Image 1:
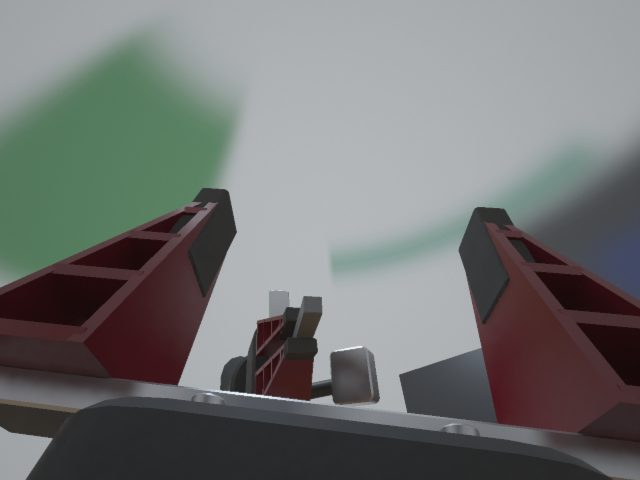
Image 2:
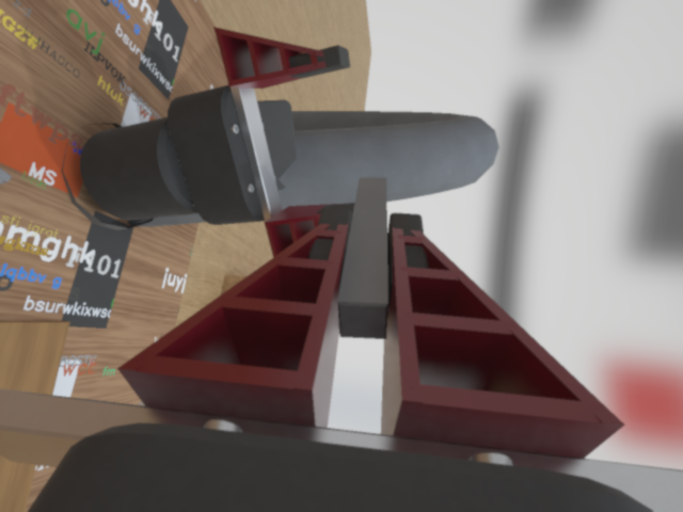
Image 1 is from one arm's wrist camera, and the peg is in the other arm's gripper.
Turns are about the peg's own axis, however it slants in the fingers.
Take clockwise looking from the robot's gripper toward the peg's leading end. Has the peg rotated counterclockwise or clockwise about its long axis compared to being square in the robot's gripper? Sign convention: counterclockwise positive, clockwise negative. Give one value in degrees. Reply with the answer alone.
4

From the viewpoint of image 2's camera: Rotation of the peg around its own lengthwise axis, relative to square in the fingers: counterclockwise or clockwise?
counterclockwise
